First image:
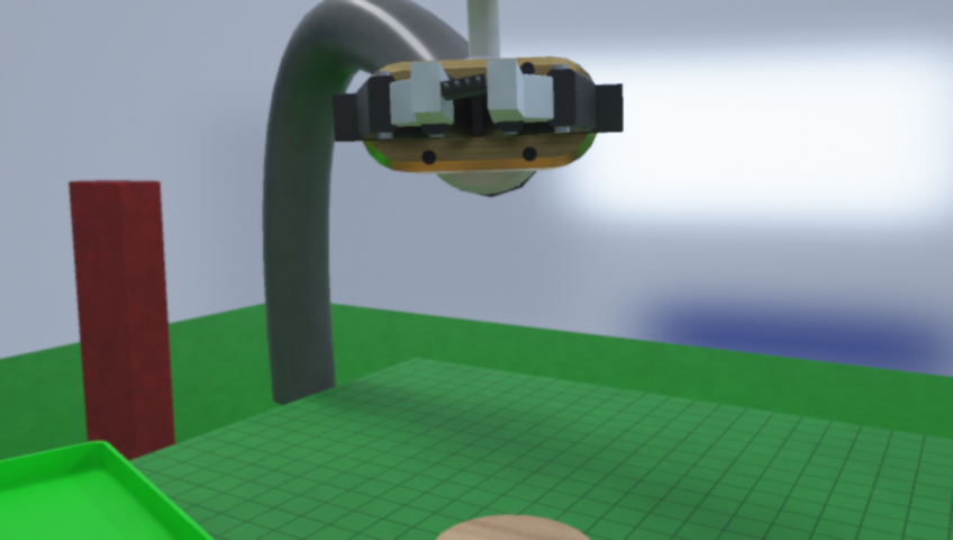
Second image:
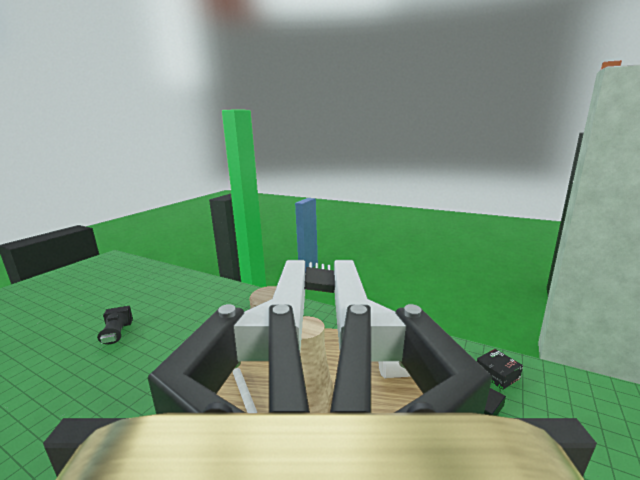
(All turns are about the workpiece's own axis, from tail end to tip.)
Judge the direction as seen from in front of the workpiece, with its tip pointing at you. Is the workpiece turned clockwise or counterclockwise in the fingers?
counterclockwise
